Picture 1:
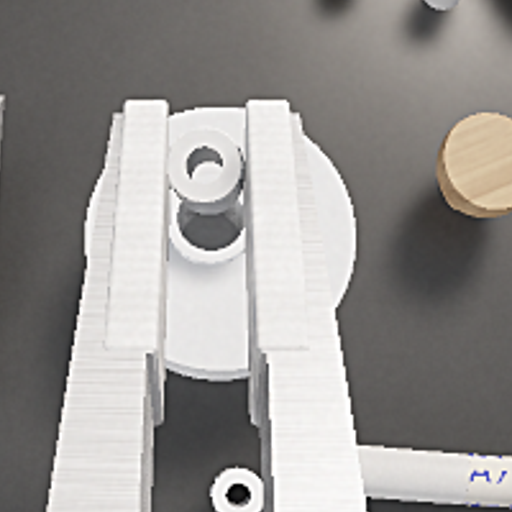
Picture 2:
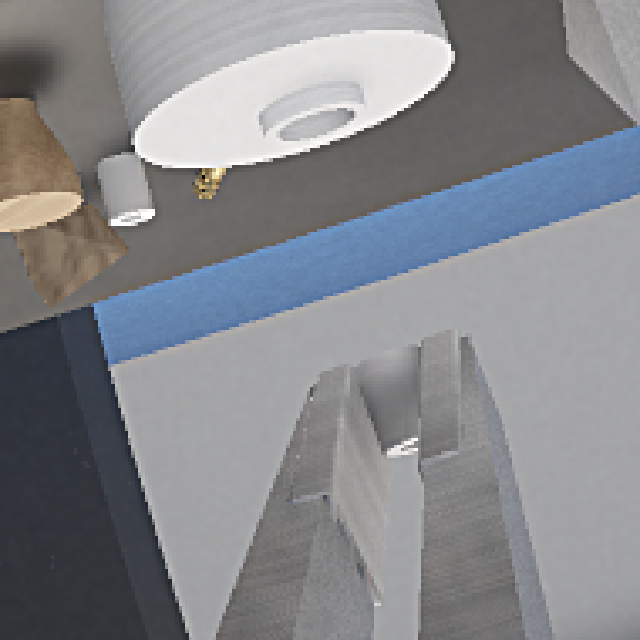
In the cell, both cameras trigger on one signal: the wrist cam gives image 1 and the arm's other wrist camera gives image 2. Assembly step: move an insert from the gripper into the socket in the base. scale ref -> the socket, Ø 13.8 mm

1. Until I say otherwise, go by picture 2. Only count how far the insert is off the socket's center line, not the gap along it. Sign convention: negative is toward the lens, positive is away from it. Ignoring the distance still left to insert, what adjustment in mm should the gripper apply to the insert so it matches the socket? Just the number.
5
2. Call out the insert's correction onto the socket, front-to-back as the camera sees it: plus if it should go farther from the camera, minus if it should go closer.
+5 mm
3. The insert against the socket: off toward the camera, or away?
toward the camera
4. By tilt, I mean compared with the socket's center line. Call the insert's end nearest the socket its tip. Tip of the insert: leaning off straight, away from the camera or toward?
Away
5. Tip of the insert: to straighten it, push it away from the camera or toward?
Toward
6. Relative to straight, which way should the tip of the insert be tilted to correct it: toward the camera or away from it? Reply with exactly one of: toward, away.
toward
